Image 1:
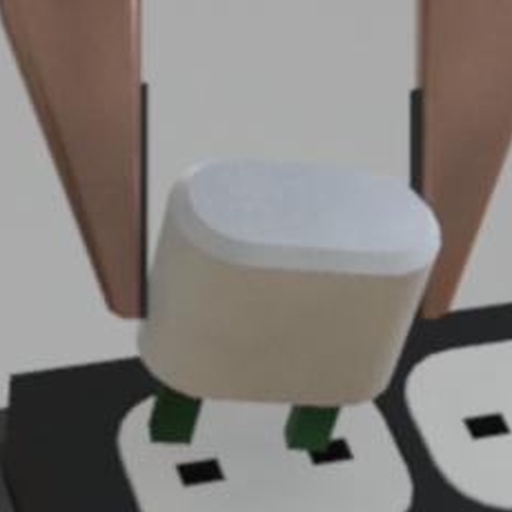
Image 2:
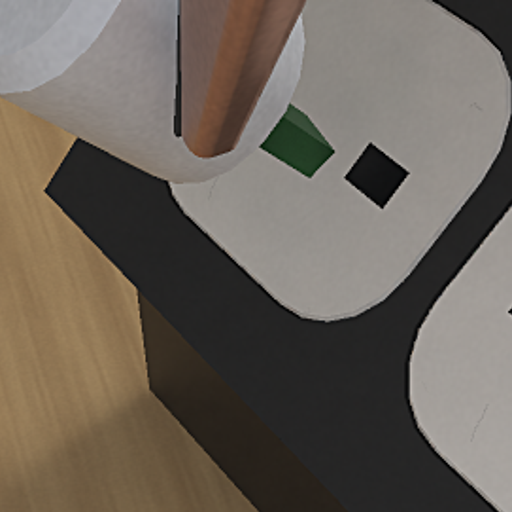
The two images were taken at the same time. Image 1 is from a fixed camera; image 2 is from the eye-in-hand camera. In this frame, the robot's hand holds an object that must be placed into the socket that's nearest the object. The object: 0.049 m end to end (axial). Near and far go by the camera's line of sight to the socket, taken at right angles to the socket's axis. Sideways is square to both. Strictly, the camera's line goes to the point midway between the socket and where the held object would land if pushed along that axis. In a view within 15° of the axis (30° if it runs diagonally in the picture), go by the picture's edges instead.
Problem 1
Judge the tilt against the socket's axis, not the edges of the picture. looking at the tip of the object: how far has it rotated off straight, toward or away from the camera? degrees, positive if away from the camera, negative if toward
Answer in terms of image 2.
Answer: +5°
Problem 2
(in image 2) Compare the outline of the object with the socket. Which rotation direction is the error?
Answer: Clockwise
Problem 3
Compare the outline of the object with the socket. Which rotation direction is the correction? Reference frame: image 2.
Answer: Counterclockwise
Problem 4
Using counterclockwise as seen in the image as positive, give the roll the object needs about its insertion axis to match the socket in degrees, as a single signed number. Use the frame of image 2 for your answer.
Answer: 11
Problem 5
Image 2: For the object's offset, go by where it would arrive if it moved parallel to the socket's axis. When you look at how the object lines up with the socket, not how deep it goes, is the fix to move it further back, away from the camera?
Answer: No
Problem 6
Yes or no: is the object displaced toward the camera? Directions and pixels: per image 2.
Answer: No
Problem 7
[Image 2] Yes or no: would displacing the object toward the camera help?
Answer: Yes
